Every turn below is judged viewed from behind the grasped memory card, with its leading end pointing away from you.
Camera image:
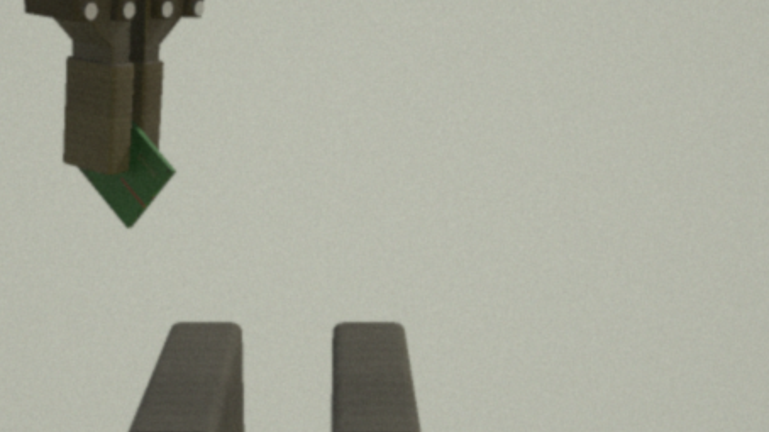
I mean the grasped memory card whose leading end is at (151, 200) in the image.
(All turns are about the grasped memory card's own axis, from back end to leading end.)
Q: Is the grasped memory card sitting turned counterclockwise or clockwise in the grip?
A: counterclockwise

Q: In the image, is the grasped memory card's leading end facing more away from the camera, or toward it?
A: toward
